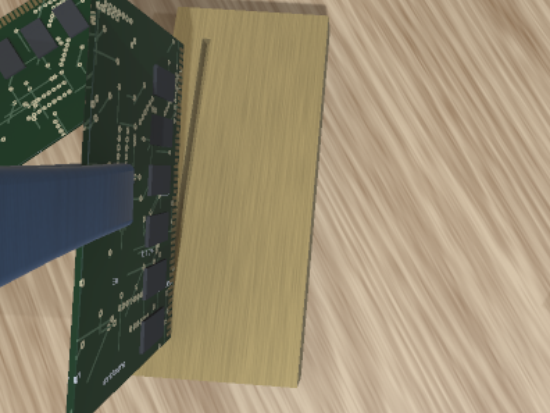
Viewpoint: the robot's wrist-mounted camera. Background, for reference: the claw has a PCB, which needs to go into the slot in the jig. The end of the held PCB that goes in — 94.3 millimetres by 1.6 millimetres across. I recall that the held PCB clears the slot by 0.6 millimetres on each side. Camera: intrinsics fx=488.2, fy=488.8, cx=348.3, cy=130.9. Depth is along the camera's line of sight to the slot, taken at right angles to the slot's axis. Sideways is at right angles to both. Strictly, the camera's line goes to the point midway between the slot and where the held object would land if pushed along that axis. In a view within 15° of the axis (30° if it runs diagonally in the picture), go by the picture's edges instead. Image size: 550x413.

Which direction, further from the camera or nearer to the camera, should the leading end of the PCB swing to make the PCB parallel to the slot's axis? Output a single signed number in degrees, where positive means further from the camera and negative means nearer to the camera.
-4.4
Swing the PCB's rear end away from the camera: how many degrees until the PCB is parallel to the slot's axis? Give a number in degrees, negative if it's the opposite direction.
4.4
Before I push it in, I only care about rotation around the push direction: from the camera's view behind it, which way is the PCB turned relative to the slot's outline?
Counterclockwise
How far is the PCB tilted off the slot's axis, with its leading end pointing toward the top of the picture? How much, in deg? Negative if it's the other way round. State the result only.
8.0
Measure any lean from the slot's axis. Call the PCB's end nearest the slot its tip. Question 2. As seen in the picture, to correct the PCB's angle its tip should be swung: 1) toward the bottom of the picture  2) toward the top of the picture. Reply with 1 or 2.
1
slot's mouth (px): [187, 166]
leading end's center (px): [175, 187]
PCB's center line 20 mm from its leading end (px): [151, 190]
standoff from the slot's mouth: 8 mm
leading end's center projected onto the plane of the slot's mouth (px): [183, 190]
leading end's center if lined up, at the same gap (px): [179, 162]
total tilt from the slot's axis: 9.1°
